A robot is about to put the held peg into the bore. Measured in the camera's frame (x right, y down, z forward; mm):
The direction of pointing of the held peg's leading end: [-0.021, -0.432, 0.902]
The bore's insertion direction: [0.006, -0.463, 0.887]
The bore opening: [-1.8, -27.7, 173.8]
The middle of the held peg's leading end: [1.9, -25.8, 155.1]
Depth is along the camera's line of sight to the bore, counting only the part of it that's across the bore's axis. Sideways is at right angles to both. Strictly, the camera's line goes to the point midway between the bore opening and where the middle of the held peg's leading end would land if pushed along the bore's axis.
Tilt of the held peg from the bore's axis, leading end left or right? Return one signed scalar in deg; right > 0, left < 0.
-1.5
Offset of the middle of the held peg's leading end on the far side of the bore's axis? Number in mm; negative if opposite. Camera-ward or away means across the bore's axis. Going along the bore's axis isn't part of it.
-7
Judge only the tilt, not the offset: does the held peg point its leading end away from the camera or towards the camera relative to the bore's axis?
Away
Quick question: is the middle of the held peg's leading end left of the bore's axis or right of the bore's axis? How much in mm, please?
Right, 4 mm
